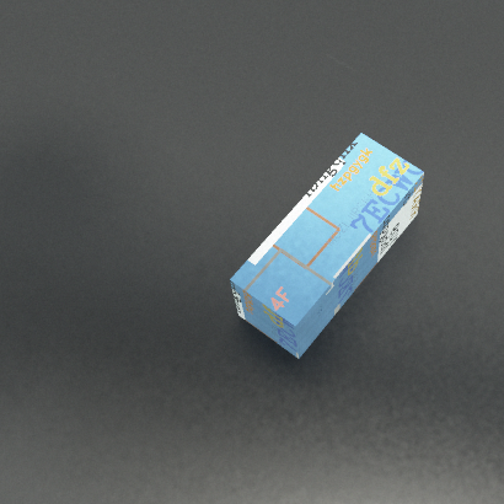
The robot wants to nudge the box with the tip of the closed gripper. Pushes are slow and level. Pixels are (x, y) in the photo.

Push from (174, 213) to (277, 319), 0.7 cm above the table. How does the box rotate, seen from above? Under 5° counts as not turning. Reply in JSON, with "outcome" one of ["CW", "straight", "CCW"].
{"outcome": "CCW"}
